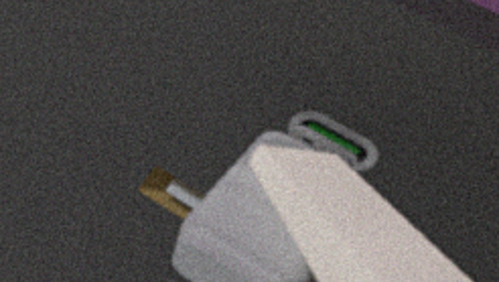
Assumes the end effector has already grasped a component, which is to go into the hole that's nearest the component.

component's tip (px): [323, 145]
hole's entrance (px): [332, 141]
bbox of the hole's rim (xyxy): [298, 118, 367, 163]
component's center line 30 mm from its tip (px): [242, 251]
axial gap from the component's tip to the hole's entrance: 2 mm
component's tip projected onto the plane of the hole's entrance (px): [326, 139]
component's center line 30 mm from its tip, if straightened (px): [268, 271]

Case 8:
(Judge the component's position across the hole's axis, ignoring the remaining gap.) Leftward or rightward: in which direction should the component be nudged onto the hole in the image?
Rightward

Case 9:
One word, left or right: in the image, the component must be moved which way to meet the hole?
right

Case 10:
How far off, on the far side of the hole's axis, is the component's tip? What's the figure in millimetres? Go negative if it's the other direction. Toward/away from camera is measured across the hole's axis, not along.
0

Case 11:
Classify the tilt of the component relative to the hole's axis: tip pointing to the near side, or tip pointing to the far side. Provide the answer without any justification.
far side

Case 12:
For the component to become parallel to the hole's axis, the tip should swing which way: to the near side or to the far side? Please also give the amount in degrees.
near side, 2°

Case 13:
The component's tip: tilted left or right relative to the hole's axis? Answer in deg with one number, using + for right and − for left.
6

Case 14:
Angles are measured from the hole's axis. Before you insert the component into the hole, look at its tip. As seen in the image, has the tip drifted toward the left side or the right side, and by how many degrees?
The right side, 6 degrees

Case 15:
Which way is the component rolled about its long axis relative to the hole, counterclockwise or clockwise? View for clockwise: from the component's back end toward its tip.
counterclockwise
